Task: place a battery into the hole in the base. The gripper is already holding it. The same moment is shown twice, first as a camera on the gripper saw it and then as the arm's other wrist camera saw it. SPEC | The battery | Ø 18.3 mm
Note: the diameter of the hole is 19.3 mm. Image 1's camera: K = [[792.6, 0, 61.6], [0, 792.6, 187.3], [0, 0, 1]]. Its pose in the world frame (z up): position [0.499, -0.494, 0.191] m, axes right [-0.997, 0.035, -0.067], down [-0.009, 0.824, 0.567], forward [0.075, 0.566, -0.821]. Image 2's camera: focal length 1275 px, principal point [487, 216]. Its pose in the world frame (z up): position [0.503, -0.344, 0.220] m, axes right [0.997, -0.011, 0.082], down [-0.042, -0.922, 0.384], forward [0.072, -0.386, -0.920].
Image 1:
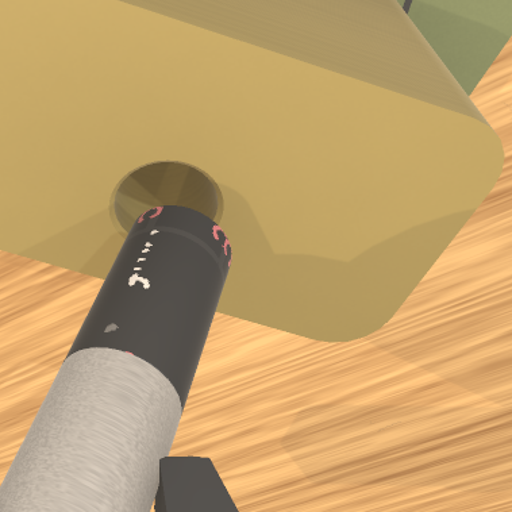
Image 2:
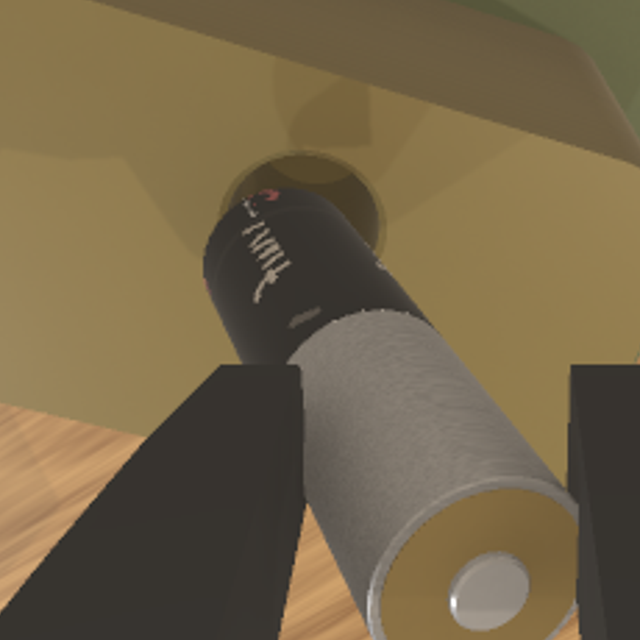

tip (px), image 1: [180, 246]
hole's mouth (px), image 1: [165, 208]
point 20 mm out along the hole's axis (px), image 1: [170, 279]
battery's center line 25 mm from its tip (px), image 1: [139, 345]
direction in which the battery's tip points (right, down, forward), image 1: [0.36, -0.55, 0.76]
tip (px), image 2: [279, 259]
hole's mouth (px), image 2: [302, 229]
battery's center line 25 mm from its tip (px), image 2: [338, 351]
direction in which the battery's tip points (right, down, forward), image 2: [-0.38, -0.35, 0.86]
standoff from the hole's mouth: 10.5 mm
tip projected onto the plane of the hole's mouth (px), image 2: [285, 224]
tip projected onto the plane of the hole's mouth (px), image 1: [177, 211]
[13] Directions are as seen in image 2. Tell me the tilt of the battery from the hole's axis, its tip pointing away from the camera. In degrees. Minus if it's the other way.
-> 4.1
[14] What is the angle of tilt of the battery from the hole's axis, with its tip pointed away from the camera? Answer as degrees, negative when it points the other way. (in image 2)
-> 4.1
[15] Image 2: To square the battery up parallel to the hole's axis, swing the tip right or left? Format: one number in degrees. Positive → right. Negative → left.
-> 17.0
